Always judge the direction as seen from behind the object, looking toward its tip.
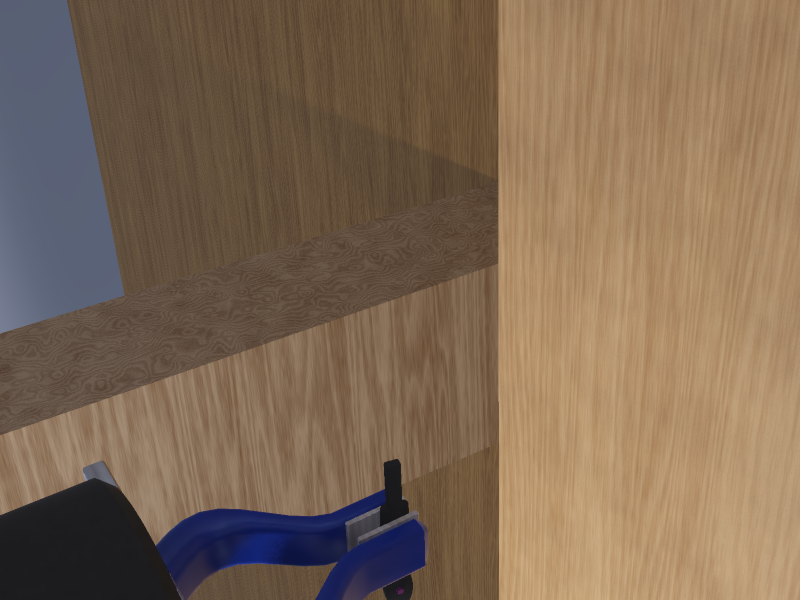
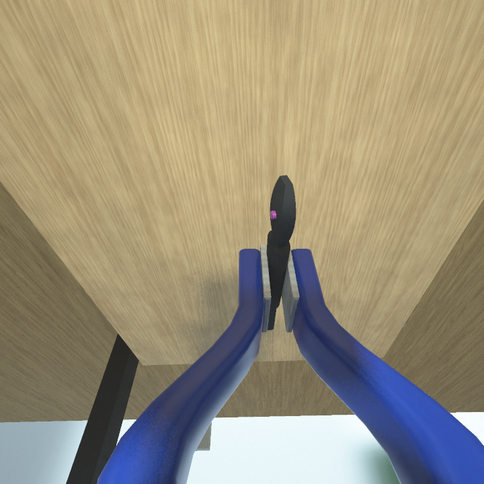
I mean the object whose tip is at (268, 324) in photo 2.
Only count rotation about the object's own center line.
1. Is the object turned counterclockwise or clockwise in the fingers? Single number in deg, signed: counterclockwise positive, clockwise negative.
12
